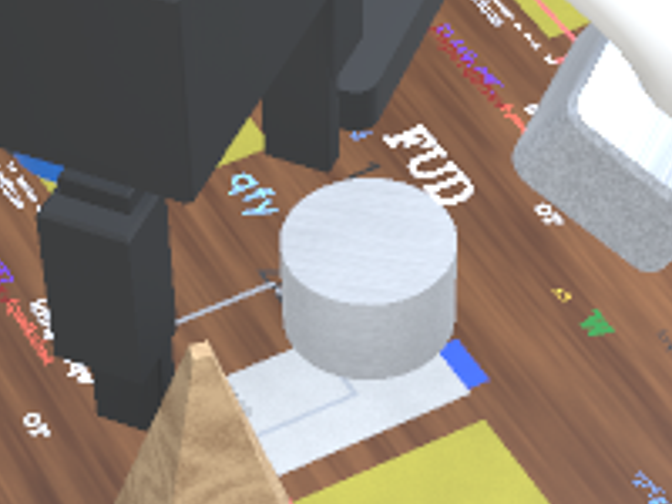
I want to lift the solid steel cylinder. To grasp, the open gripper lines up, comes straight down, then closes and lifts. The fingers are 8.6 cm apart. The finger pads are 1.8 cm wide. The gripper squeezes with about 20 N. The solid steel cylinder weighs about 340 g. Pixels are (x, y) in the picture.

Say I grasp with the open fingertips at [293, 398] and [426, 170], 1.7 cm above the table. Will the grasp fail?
No
